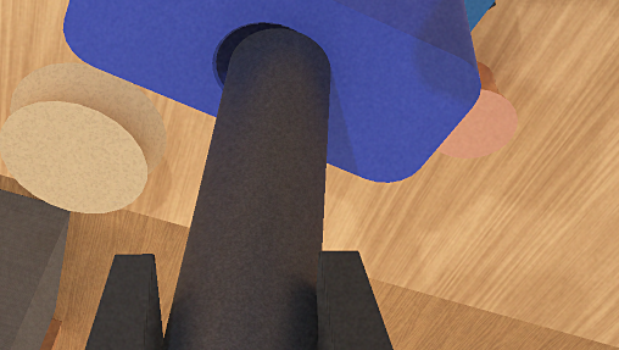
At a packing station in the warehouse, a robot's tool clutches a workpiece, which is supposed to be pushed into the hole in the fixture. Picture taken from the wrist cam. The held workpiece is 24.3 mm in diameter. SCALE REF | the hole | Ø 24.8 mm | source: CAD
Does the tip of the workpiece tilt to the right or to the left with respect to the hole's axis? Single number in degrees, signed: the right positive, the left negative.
-1
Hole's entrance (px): (266, 69)
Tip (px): (279, 71)
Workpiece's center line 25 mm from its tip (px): (269, 140)
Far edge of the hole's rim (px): (260, 108)
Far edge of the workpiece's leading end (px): (272, 110)
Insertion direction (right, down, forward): [0.14, -0.63, 0.76]
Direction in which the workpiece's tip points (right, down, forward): [0.13, -0.63, 0.76]
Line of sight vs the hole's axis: 36 deg
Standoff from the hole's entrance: 0.3 mm
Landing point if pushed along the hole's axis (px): (279, 71)
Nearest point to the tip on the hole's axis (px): (266, 69)
